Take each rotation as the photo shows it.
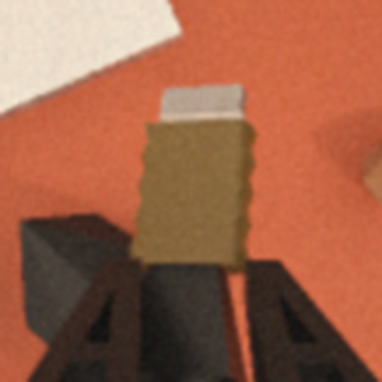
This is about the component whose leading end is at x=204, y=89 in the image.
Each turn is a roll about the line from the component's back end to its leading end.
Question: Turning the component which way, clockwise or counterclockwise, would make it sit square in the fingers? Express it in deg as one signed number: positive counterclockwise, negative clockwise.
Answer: -21.5

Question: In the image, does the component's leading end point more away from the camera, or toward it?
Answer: Away

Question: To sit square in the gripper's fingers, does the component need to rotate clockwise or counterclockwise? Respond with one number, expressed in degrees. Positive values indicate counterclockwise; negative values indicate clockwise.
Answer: -21.5
